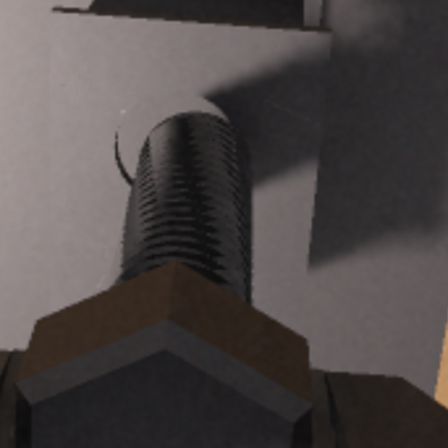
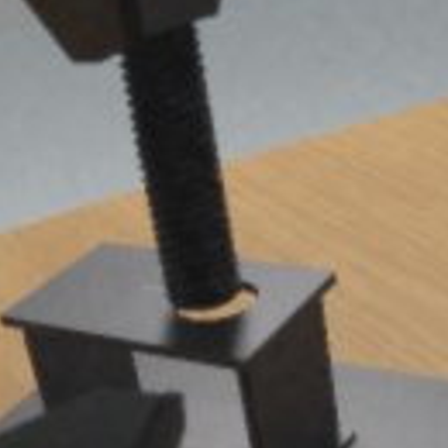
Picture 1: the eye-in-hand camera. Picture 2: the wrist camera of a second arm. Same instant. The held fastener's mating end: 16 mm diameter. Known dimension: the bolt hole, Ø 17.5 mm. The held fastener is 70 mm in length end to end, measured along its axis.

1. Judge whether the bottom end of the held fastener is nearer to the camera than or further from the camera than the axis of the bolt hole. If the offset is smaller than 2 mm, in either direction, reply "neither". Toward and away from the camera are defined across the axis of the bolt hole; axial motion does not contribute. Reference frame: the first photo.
neither
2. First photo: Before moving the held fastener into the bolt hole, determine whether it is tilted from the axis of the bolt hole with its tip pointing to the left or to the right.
left
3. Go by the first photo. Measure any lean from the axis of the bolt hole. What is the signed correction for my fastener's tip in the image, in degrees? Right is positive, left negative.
1.9°
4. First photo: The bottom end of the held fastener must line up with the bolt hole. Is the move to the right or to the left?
left
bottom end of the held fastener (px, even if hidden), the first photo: [195, 162]
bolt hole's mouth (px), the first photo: [176, 151]
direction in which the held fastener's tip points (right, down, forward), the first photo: [0.04, -0.42, 0.91]
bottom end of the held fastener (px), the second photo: [205, 294]
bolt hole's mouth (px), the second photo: [216, 298]
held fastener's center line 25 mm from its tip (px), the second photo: [183, 181]
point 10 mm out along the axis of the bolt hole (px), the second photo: [209, 254]
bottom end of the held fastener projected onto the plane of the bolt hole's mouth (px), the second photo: [207, 304]
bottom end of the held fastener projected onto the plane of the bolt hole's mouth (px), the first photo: [196, 156]
